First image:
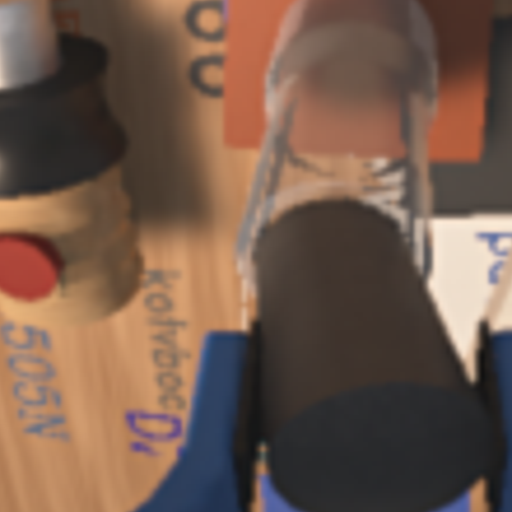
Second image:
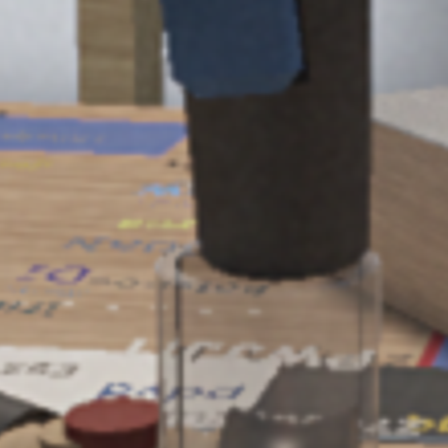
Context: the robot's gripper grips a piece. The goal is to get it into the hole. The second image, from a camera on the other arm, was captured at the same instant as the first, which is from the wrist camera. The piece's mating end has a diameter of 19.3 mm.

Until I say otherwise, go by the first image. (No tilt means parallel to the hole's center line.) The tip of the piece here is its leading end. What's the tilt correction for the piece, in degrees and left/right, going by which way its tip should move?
10° right
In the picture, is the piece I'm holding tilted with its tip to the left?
Yes
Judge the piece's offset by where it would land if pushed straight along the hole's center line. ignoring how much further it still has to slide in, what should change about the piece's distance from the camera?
make it farther
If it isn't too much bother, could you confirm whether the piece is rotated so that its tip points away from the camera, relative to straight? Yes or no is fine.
Yes
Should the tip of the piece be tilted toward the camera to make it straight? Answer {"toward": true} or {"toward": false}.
{"toward": true}
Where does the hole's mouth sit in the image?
[333, 261]
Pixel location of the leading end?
[332, 258]
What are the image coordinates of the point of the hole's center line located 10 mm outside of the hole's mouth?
[328, 308]
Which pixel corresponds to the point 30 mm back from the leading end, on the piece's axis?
[371, 417]
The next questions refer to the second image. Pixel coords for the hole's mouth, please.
[268, 259]
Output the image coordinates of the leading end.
[285, 243]
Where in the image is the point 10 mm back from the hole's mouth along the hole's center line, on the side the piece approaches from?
[267, 169]
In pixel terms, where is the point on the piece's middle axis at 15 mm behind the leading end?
[279, 113]
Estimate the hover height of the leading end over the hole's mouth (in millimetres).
1.9 mm
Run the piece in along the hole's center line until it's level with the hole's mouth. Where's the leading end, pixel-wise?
[285, 260]
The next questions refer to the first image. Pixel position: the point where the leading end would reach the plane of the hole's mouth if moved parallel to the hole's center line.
[333, 250]
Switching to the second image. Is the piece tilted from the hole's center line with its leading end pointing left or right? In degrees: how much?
Right, 2 deg
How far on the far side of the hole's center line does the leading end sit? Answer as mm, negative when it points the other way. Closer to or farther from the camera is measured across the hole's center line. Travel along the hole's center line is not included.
-0.4
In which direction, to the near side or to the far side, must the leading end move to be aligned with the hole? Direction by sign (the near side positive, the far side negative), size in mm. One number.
-0.4
